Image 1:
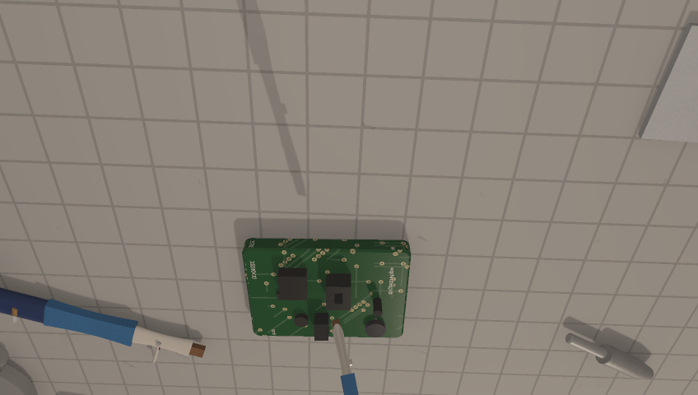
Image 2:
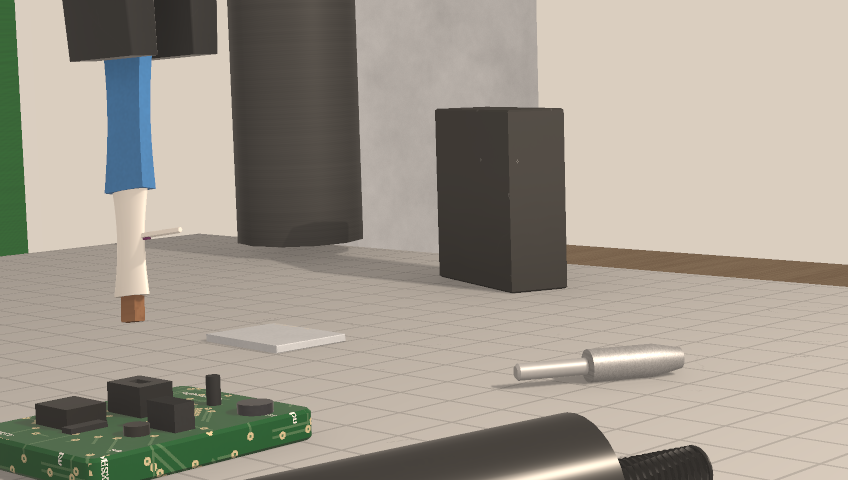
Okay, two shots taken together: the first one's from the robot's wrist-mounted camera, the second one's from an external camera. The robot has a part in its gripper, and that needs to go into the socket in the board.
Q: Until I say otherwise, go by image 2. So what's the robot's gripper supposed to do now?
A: Tilt the part's back end 13 degrees towards the camera, pivoting on its leading end. Turn it 8 degrees clockwise, as seen from its back end. Shift the part 0.9 mm right and 0.7 mm towards the camera. Then push it straight in.
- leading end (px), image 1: x=336, y=325
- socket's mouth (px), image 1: x=338, y=298
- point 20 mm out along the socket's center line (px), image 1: x=336, y=347
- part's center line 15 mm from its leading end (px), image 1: x=343, y=358
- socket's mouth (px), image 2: x=139, y=381
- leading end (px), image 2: x=132, y=321
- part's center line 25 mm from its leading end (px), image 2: x=130, y=199
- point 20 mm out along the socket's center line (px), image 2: x=134, y=283
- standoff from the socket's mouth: 12.1 mm
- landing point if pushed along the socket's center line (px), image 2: x=135, y=380
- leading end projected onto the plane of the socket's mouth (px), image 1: x=337, y=296
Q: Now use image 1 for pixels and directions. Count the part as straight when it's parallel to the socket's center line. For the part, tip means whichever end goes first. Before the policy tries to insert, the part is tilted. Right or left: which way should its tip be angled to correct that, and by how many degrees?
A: Right, 9 degrees
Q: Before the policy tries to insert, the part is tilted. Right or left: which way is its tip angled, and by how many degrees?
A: Left, 9 degrees
